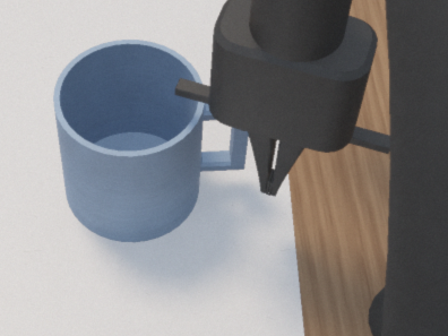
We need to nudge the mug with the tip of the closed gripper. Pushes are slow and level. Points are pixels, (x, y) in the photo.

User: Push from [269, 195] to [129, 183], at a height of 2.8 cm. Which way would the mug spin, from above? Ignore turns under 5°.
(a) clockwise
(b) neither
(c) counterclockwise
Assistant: a
